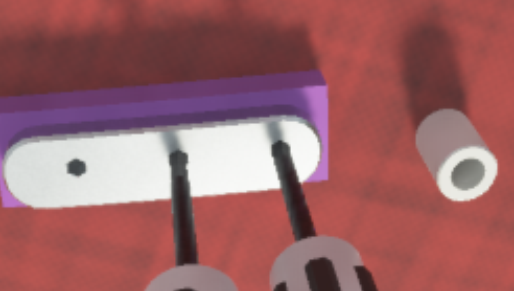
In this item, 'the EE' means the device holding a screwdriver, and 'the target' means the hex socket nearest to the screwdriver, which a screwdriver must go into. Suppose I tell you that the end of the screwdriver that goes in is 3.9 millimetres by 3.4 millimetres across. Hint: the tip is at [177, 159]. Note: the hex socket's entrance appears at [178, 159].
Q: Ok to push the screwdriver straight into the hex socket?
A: Yes. It's lined up and straight, so push it straight in.
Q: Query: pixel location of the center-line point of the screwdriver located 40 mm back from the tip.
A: [188, 275]
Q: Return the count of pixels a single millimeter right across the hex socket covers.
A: 5.0
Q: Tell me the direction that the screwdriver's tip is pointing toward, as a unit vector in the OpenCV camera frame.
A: [-0.04, -0.33, 0.94]
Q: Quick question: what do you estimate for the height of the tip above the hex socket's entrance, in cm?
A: 0.02 cm
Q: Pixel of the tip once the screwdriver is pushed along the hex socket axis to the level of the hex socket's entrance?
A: [177, 159]
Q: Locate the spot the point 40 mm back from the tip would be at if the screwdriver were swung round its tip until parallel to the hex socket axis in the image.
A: [187, 276]
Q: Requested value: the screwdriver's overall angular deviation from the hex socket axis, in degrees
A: 0°
